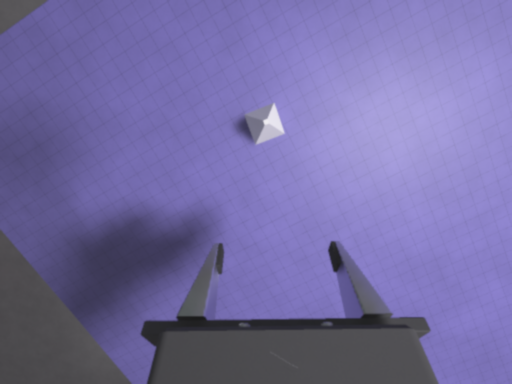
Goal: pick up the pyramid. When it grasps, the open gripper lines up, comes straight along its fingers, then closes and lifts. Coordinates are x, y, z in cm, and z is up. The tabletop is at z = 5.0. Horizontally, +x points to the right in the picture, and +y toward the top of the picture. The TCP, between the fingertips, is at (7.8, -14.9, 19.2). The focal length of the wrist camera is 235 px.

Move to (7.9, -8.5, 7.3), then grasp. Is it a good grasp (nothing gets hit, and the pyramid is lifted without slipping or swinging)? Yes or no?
No

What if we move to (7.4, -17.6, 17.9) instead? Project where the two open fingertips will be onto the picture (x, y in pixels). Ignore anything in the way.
(221, 273) and (314, 272)

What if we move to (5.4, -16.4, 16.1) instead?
(197, 245) and (282, 244)

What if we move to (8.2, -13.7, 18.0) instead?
(230, 220) and (329, 218)

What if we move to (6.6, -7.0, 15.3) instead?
(210, 115) and (303, 113)

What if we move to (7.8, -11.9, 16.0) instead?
(228, 187) and (318, 185)

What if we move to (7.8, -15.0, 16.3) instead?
(229, 228) and (317, 227)

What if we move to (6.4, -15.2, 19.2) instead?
(200, 251) and (304, 249)

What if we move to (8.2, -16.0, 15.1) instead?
(235, 235) and (316, 233)
